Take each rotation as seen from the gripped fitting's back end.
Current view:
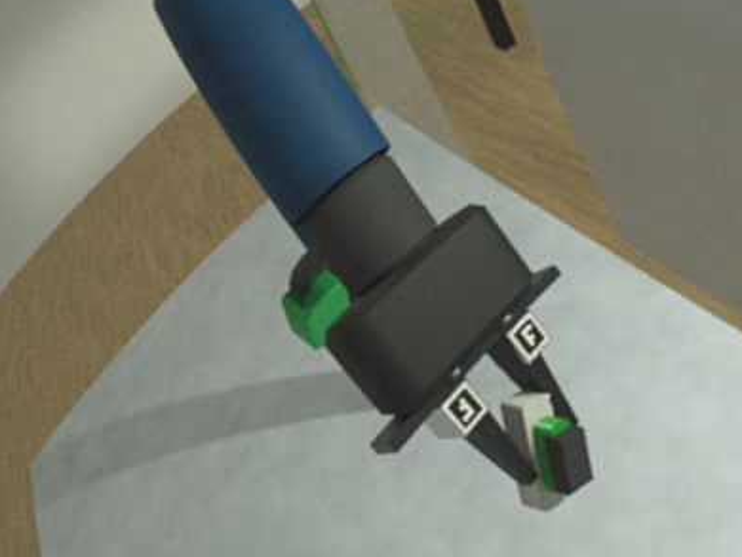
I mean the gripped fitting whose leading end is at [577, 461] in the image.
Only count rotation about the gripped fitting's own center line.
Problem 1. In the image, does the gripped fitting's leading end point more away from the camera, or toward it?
Toward

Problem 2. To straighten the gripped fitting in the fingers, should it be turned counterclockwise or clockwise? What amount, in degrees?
Clockwise, 23°

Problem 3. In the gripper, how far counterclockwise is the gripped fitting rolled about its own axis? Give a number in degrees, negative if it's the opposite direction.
23
